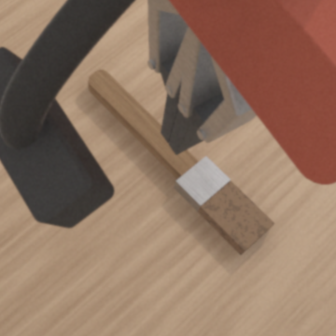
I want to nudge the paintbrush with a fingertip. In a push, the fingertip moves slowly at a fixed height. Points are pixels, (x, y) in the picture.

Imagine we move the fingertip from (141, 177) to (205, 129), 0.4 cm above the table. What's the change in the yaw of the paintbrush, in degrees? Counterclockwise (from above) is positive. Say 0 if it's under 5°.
-34
